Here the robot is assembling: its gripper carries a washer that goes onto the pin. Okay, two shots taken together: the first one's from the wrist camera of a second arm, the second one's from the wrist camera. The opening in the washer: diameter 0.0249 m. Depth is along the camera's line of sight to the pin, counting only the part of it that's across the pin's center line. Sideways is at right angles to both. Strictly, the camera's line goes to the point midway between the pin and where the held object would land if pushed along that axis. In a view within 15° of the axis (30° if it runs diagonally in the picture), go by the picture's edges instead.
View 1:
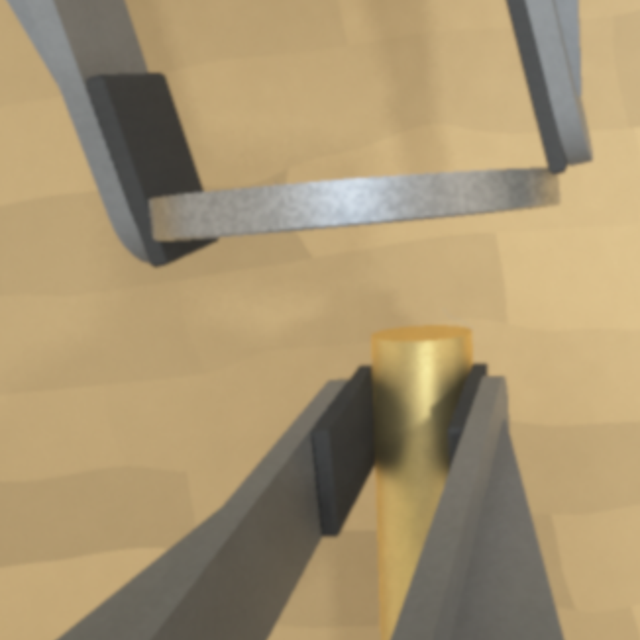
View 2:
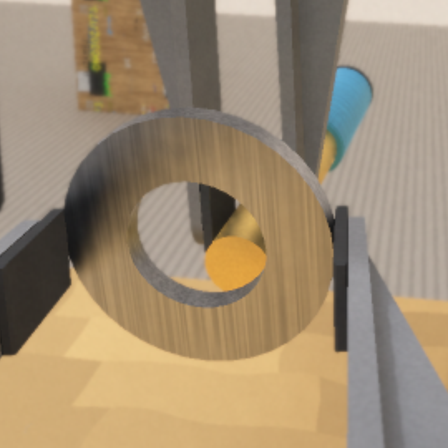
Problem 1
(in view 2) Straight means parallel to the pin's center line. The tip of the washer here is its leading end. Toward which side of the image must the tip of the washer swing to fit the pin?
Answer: Right
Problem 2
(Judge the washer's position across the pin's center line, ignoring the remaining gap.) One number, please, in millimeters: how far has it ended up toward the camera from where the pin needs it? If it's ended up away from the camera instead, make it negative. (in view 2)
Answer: +16.4 mm
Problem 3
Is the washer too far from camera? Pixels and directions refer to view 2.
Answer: No
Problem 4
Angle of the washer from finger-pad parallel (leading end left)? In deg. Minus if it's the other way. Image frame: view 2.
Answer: -8
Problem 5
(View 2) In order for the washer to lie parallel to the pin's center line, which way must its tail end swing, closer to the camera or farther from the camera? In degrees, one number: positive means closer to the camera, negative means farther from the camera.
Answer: -2
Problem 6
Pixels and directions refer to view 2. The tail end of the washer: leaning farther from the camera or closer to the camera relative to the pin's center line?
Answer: Closer
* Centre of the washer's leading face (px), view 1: (369, 221)
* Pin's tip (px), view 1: (422, 332)
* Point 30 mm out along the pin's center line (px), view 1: (416, 128)
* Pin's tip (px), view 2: (237, 267)
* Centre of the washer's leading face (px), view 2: (204, 232)
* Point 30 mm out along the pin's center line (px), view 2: (176, 366)
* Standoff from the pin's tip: 17.2 mm
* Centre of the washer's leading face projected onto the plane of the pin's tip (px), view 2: (238, 187)
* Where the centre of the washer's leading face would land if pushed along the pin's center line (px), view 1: (373, 357)
